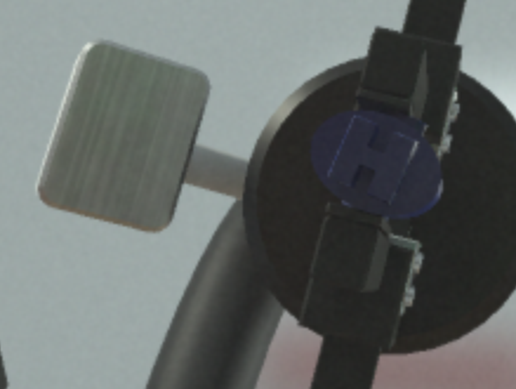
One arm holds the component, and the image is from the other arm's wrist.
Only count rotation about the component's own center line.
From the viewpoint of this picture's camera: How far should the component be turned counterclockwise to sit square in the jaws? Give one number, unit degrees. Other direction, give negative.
10
